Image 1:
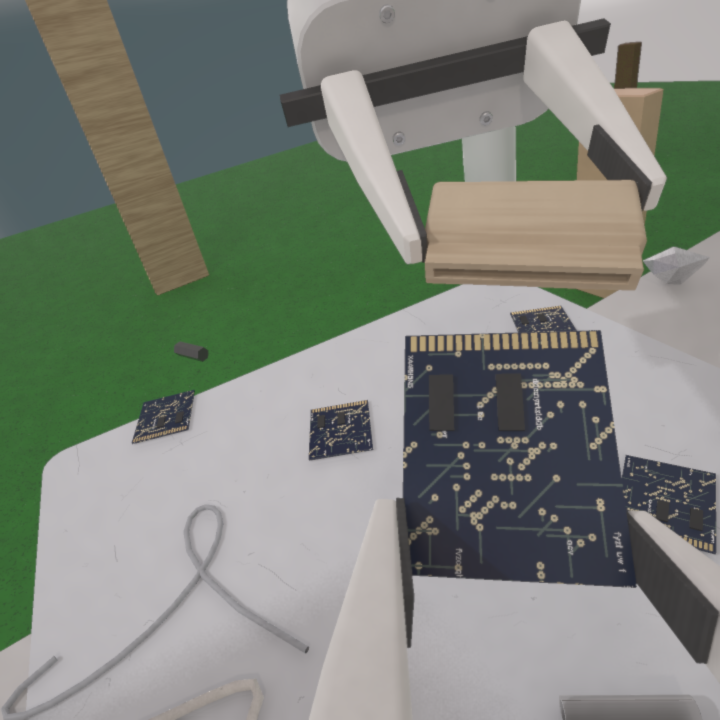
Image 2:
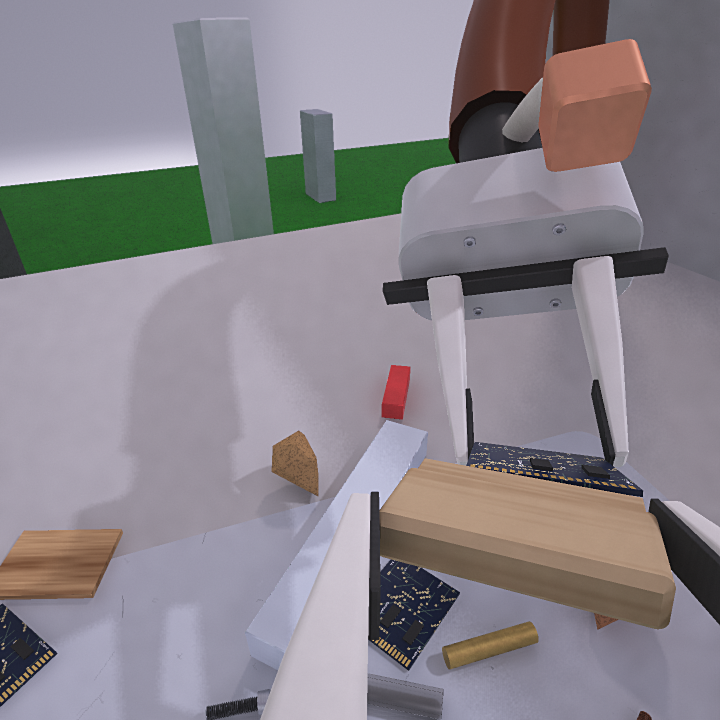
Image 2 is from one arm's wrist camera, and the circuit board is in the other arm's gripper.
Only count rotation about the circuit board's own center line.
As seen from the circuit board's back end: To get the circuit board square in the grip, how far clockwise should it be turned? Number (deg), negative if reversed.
10
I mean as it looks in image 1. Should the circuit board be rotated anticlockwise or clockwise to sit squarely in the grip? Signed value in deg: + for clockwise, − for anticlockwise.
10
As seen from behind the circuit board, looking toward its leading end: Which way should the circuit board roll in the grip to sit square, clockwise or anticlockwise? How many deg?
Clockwise, 10 degrees
